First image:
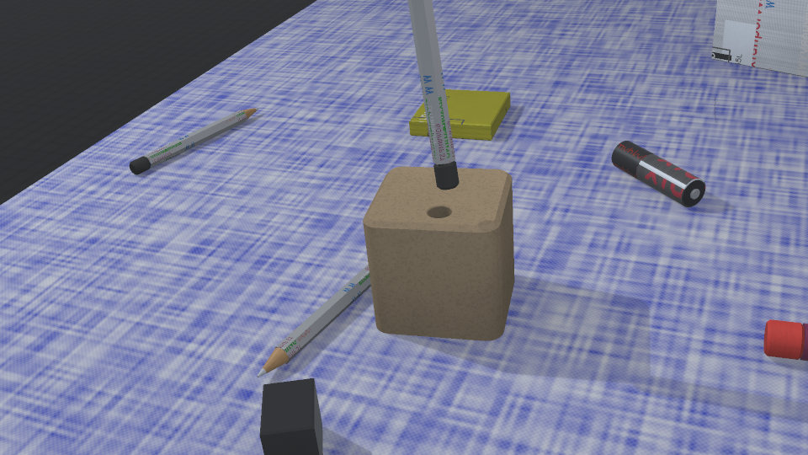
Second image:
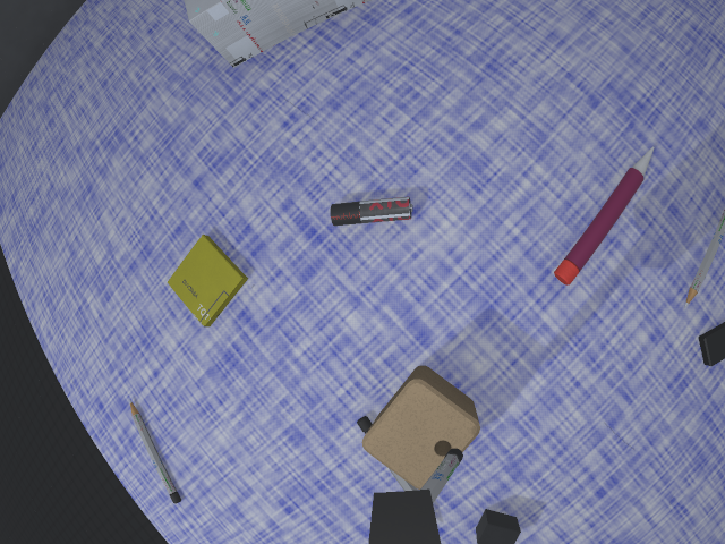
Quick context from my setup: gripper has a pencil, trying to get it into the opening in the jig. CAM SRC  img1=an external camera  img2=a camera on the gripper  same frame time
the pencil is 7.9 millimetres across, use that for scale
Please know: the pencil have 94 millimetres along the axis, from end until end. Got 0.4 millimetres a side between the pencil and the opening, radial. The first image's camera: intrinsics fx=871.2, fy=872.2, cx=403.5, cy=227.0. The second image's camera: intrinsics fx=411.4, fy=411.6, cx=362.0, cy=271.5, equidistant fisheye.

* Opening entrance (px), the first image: (439, 211)
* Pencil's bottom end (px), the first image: (448, 187)
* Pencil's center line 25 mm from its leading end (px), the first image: (437, 116)
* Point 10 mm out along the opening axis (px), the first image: (437, 187)
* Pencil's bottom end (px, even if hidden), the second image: (455, 454)
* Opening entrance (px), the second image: (442, 448)
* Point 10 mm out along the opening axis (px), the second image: (442, 455)
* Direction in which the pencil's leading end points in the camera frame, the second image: [0.42, 0.09, 0.90]
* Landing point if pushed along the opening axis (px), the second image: (455, 446)
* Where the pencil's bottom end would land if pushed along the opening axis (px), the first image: (450, 218)

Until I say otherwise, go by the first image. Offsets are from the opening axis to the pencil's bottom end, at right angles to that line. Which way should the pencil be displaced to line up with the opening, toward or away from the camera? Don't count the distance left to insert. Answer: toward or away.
away

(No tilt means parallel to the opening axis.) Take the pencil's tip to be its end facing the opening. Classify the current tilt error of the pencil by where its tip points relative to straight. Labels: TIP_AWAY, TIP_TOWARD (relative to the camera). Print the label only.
TIP_TOWARD

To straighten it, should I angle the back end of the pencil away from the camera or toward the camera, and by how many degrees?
Toward the camera, 13 degrees
